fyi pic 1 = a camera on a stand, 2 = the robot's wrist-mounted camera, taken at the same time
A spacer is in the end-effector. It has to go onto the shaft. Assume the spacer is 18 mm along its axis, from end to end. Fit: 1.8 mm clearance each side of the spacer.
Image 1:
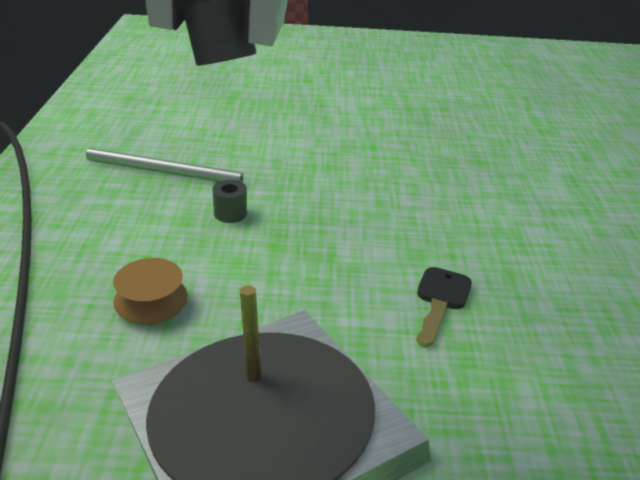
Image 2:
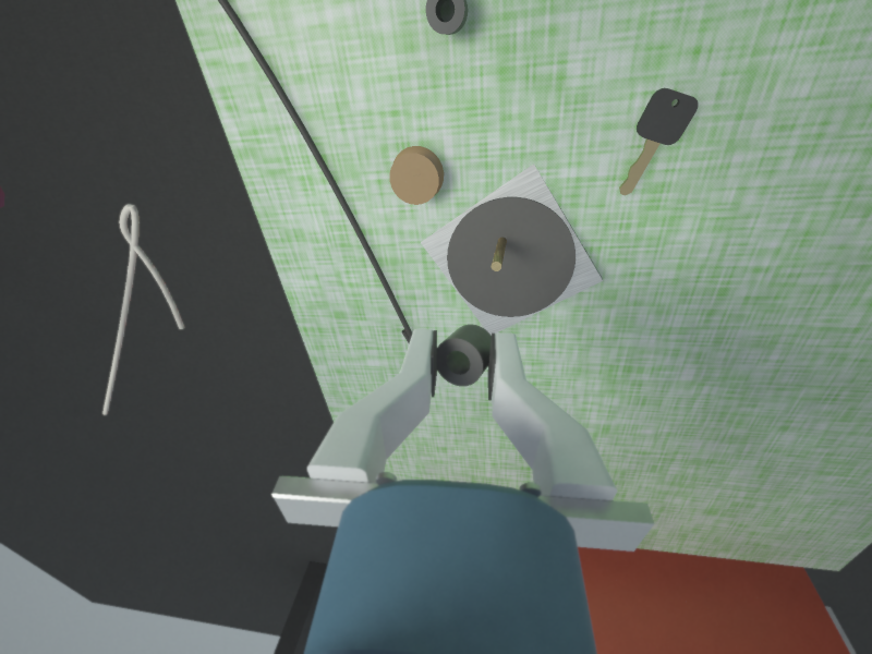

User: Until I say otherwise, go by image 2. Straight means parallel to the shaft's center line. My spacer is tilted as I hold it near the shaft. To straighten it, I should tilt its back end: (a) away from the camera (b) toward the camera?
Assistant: a
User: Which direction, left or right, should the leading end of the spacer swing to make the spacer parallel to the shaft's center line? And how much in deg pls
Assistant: 13° left
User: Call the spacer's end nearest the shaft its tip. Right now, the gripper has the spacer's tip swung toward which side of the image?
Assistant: Right
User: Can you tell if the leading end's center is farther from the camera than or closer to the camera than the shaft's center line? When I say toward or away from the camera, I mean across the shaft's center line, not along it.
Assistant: closer
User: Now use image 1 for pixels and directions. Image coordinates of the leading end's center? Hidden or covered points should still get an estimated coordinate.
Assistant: [226, 59]
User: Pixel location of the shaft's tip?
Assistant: [247, 290]
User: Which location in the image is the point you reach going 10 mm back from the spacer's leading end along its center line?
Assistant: [219, 28]
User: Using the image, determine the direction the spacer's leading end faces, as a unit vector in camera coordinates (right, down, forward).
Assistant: [0.19, 0.93, 0.32]
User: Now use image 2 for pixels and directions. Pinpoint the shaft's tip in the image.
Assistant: [496, 266]
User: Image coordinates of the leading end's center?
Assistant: [473, 346]
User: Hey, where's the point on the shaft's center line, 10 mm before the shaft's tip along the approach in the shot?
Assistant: [494, 273]
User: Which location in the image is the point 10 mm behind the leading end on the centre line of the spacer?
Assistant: [465, 355]
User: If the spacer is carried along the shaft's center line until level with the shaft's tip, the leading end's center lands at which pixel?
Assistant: [493, 264]
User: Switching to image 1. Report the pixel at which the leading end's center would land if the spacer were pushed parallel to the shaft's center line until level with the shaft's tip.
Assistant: [244, 288]
